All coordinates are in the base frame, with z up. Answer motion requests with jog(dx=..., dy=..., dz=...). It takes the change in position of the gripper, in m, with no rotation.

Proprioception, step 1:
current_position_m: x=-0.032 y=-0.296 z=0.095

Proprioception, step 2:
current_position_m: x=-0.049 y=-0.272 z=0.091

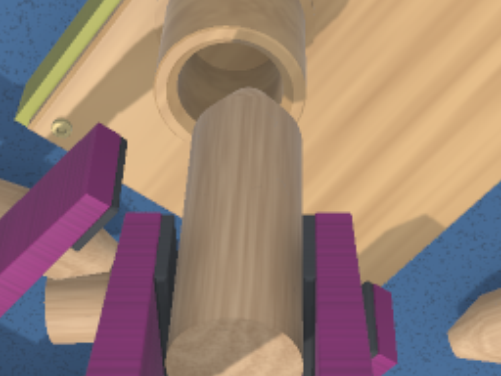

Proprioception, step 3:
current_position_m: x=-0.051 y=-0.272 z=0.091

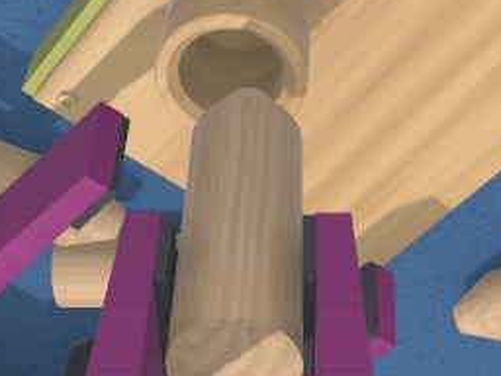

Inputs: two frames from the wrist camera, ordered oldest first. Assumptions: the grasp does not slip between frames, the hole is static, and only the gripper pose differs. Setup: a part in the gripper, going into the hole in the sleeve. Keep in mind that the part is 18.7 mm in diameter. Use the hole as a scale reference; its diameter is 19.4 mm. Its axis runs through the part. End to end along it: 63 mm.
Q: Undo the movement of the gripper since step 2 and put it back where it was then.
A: jog(dx=0.002, dy=0.000, dz=0.000)
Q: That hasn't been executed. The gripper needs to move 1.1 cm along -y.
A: jog(dx=0.000, dy=-0.011, dz=0.000)
